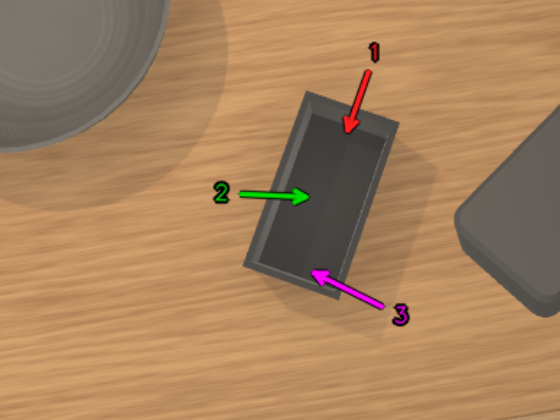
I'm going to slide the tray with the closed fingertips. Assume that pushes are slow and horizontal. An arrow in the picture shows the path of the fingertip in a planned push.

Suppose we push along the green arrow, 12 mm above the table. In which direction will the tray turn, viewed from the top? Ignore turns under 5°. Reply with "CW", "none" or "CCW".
none

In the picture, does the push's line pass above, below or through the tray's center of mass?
Through it

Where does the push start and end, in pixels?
From [241, 194] to [306, 196]
